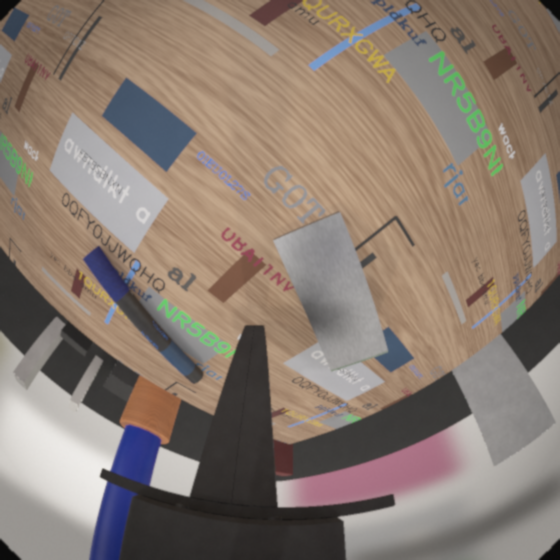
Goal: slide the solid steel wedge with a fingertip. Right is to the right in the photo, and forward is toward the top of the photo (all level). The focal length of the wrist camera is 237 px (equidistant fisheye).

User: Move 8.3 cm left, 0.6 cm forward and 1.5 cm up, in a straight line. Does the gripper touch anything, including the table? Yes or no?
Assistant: No
